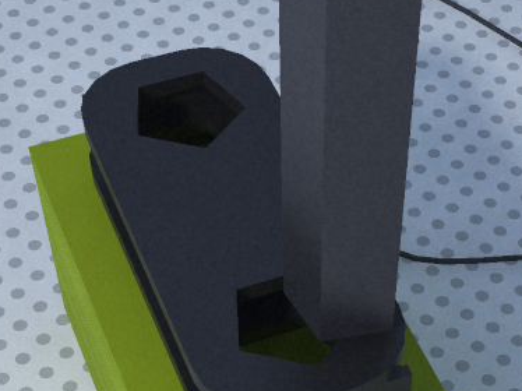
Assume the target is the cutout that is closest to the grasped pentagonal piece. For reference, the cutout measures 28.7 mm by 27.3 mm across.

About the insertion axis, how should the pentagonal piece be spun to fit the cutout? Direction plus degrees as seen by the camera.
CW 26°

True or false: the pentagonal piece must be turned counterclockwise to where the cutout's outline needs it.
False

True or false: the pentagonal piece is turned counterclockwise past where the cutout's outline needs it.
True

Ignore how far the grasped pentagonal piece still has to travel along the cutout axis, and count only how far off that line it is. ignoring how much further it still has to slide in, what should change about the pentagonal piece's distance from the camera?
make it closer

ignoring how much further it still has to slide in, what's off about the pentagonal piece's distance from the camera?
it's too far

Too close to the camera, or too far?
Too far.

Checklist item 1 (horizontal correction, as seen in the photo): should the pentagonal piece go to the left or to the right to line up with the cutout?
Left

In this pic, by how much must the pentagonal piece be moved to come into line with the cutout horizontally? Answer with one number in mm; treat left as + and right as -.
+12 mm
